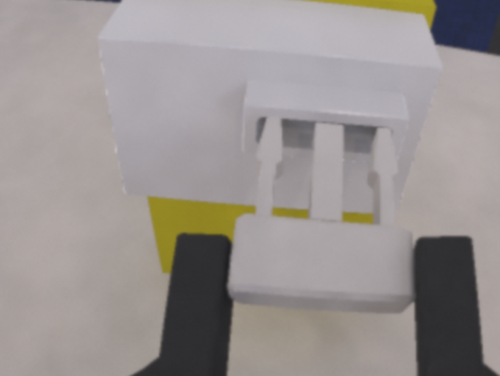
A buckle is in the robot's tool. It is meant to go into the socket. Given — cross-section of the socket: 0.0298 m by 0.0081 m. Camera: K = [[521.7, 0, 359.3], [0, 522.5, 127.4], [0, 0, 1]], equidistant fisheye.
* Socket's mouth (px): x=324, y=136
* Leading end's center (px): x=327, y=131
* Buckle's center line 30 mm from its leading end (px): x=322, y=268
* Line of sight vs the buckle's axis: 55°
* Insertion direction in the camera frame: [-0.07, -0.64, 0.77]
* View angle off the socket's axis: 41°
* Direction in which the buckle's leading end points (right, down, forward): [0.00, -0.81, 0.59]
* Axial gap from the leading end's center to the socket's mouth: 3.7 mm
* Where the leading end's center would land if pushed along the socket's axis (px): x=327, y=120
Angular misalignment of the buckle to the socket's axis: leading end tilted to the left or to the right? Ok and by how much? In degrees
Right, 3°
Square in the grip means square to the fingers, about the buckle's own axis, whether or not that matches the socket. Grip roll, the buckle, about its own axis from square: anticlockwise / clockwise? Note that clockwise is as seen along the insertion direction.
Clockwise
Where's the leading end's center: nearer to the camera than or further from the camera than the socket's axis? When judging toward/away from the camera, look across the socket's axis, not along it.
Nearer
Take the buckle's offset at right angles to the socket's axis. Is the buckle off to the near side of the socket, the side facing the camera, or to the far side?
near
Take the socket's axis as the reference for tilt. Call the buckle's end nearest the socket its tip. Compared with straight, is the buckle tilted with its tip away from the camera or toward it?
It's tilted with its tip toward the camera.
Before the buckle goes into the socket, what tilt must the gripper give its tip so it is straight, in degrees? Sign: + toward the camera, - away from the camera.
-15°
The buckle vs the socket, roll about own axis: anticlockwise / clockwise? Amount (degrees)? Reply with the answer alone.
0°
